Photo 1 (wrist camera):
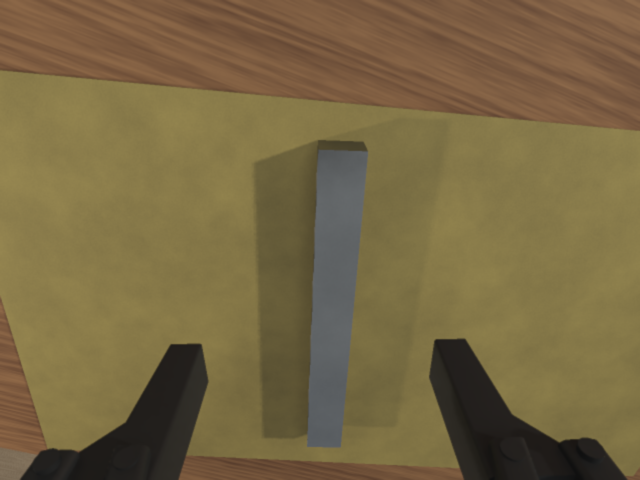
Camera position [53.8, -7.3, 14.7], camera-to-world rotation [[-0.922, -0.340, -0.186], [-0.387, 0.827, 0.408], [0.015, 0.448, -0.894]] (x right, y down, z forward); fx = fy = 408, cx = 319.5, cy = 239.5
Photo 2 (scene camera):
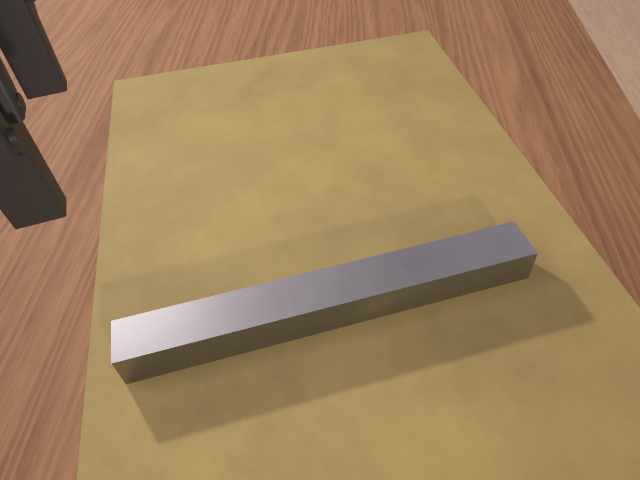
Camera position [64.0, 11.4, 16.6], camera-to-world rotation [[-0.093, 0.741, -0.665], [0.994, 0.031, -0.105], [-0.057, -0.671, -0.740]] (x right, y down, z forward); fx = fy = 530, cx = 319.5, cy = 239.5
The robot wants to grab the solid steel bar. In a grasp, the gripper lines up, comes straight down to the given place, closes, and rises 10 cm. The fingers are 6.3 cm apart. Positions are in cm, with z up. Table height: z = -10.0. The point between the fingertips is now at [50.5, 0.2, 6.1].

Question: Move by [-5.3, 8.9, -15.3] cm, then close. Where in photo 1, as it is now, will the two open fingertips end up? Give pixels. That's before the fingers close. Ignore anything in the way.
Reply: [292, 318] and [379, 317]

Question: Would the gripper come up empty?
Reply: No

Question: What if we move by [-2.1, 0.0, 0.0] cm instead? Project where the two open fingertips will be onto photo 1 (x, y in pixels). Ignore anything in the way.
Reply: [275, 384] and [493, 379]

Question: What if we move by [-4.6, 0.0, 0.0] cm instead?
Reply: [355, 407] and [565, 403]

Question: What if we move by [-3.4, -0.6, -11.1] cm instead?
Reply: [319, 224] and [438, 222]

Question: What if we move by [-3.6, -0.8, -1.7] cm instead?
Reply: [334, 341] and [528, 337]

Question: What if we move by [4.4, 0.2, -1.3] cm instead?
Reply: [66, 293] and [285, 289]

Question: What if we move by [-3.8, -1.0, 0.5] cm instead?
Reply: [345, 390] and [574, 386]

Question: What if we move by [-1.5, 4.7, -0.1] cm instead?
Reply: [212, 471] and [400, 467]
